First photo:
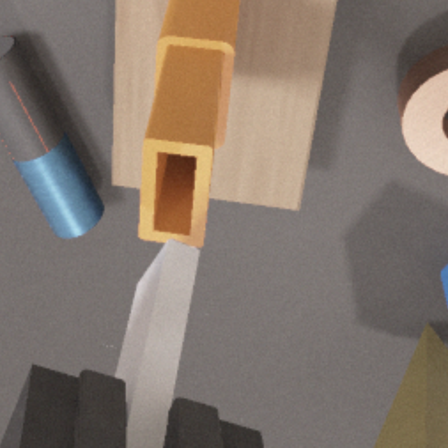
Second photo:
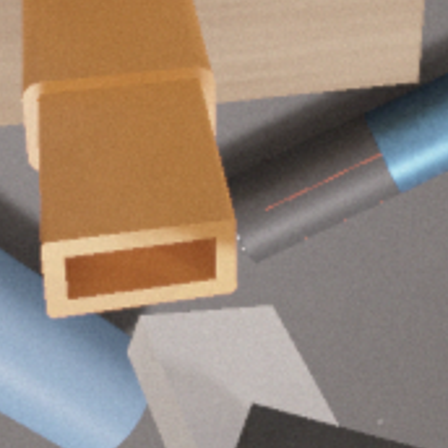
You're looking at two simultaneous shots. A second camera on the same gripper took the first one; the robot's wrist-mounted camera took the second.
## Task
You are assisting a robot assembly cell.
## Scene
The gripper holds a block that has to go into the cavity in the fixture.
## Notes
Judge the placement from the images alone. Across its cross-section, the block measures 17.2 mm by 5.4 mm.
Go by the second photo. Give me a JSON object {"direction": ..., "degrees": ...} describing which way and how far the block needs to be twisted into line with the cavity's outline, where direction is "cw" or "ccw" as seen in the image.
{"direction": "ccw", "degrees": 18}
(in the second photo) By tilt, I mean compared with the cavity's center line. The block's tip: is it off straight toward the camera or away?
Toward, by 5°.
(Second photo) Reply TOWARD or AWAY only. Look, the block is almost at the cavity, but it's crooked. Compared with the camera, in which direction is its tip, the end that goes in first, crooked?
TOWARD
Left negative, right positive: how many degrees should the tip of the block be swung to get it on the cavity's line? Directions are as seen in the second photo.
12°
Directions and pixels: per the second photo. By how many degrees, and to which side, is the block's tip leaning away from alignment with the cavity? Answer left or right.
12 degrees, left
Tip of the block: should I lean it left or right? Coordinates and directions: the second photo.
Right.
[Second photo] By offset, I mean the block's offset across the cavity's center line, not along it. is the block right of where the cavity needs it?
yes
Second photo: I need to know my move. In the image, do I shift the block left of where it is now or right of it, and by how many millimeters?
Left of it, 5.7 mm
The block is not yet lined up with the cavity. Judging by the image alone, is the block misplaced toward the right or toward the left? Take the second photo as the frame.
Toward the right
